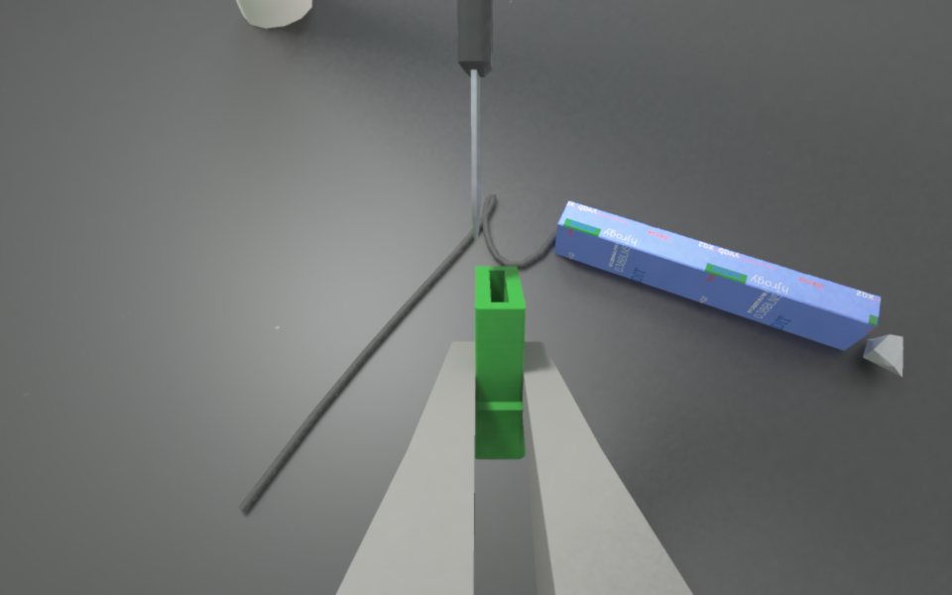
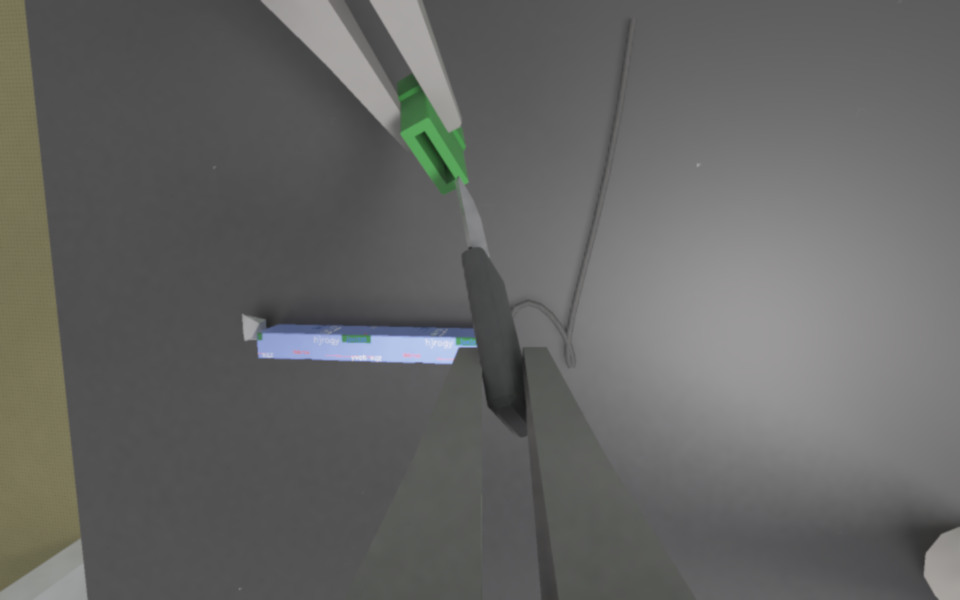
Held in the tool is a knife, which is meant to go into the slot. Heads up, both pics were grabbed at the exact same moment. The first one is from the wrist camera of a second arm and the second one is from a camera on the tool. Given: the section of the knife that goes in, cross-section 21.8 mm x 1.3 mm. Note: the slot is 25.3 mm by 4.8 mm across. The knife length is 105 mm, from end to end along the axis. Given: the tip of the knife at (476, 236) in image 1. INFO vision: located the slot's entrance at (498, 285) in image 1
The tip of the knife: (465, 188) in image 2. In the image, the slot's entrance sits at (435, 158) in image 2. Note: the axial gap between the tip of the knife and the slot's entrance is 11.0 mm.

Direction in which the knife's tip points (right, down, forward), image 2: [-0.15, -0.74, 0.66]
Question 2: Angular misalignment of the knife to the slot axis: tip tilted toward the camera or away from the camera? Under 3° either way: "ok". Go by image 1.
Toward
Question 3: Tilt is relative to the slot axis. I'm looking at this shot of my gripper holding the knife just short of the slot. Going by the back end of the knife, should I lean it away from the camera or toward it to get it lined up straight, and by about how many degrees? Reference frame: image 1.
Toward the camera, 4°
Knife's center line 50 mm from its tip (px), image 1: (475, 52)
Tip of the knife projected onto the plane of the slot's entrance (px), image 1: (476, 270)
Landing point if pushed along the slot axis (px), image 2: (463, 174)
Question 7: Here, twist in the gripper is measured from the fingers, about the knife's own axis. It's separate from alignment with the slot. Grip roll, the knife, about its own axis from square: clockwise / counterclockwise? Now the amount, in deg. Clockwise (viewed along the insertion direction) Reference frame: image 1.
Counterclockwise, 23°
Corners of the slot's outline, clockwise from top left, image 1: (489, 270), (504, 270), (509, 302), (490, 302)
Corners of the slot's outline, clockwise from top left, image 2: (414, 136), (424, 130), (456, 179), (446, 184)
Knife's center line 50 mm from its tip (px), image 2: (484, 277)
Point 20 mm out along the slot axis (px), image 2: (438, 185)
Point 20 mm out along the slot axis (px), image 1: (499, 215)
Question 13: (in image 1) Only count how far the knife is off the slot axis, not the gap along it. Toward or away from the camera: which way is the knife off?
Away from the camera
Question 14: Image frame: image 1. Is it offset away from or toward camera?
Away
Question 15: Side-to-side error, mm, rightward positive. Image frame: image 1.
-6.4 mm
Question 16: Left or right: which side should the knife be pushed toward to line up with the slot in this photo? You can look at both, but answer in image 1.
right
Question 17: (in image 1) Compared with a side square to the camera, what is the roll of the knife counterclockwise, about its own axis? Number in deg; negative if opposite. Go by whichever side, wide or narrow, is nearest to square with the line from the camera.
-3
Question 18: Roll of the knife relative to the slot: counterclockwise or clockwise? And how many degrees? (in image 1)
Clockwise, 3°
